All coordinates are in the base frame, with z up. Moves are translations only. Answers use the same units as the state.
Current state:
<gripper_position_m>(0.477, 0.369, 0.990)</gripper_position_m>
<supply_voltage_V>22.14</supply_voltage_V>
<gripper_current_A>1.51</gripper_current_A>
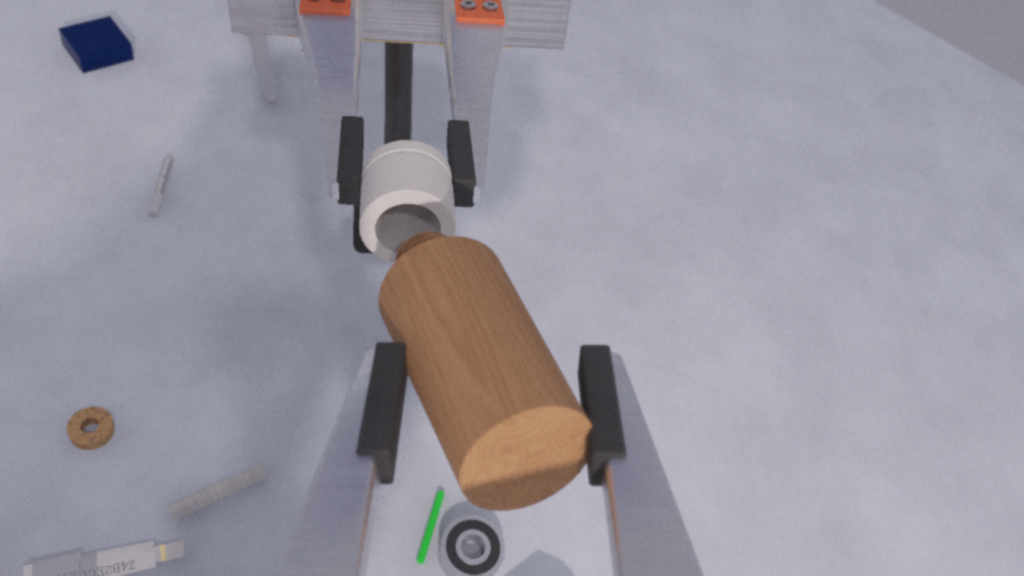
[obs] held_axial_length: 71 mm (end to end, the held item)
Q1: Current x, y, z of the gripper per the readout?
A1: (0.477, 0.369, 0.990)
